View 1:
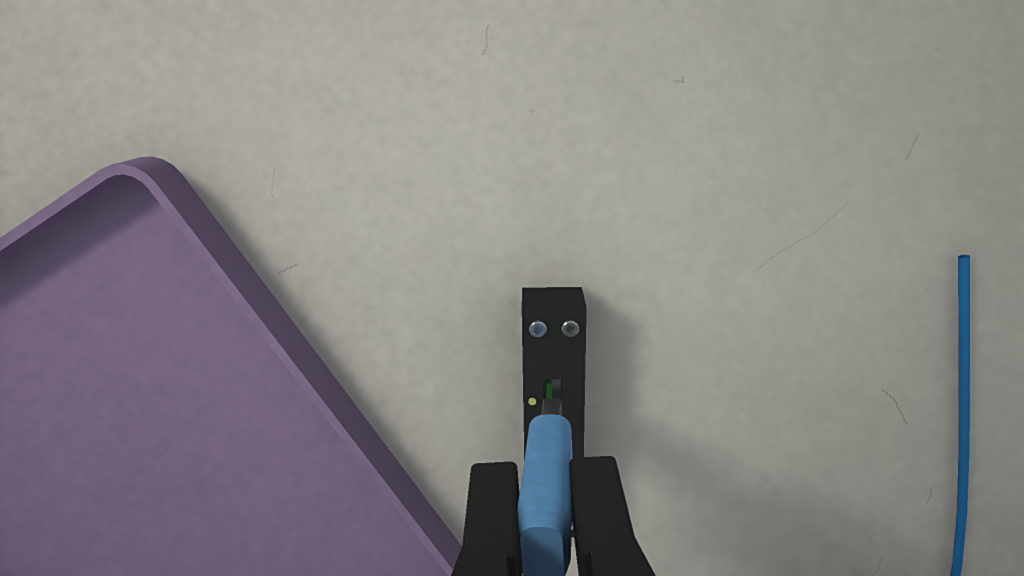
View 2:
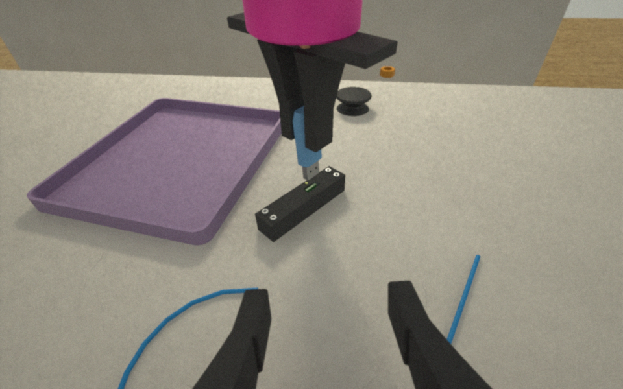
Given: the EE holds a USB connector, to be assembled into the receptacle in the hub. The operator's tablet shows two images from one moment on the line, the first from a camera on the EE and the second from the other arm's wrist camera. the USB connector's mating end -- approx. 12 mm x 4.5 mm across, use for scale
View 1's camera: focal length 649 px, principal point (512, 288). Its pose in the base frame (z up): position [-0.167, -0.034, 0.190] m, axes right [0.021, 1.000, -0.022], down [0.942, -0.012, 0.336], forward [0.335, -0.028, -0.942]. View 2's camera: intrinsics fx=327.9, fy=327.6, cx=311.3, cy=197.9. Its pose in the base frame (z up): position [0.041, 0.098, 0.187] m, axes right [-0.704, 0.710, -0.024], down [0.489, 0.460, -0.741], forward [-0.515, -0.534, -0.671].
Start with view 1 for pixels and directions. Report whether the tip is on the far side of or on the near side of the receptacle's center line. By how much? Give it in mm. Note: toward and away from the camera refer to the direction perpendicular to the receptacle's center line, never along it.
near side, 0.2 mm
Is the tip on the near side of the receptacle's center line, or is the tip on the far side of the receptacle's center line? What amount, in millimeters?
near side, 0.2 mm
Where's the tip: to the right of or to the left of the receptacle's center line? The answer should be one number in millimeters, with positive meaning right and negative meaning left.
-0.2
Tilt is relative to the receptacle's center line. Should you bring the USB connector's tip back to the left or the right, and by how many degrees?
The left, 4°
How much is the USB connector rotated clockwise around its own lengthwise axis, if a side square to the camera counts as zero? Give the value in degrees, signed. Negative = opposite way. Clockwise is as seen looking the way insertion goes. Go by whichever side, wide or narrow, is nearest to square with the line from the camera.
-7
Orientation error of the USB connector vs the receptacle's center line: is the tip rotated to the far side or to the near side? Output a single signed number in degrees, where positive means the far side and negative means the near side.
1
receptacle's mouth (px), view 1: (552, 400)
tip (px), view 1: (553, 419)
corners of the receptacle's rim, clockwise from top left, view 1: (542, 379), (562, 379), (562, 421), (543, 421)
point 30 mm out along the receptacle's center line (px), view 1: (557, 468)
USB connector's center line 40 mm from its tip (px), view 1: (544, 527)
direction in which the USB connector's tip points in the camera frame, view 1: [0.10, -0.33, 0.94]
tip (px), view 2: (311, 175)
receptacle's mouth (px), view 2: (311, 186)
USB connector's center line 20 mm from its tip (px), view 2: (309, 150)
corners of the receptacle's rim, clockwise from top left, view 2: (302, 189), (315, 180), (320, 184), (307, 192)
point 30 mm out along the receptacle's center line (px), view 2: (310, 150)
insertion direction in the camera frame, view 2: [0.02, 0.74, 0.67]
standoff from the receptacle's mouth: 9.7 mm
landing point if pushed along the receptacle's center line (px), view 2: (311, 186)
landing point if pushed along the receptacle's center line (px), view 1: (552, 400)
